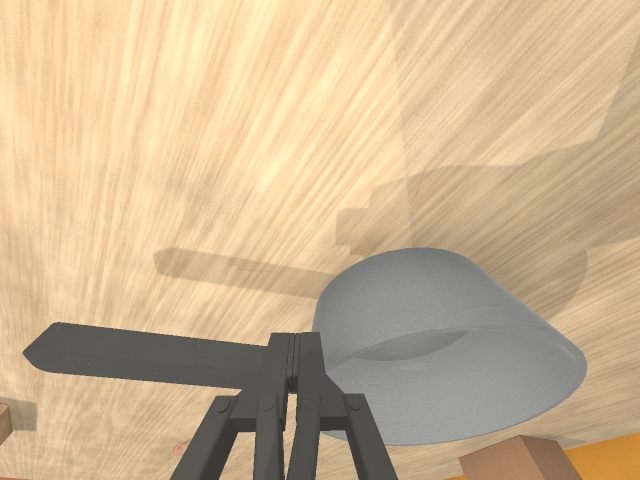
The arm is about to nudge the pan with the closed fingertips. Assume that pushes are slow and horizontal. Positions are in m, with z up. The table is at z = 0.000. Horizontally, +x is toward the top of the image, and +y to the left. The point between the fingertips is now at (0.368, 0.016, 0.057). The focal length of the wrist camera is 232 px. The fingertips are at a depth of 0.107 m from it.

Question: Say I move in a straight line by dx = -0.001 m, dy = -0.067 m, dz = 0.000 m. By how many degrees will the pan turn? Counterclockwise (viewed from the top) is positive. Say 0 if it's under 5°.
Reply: -29

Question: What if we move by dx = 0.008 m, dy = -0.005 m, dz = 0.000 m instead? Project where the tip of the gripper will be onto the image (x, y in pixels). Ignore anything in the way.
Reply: (307, 331)

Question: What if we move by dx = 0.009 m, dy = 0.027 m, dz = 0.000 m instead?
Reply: (234, 330)

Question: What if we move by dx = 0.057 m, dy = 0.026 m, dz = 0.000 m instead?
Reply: (202, 241)

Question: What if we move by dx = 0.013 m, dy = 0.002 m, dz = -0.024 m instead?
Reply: (293, 284)

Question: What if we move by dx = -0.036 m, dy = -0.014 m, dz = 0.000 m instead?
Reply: (325, 378)

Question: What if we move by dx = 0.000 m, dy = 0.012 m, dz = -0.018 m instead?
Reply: (275, 310)

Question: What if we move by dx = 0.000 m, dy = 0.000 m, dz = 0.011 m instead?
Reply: (294, 365)
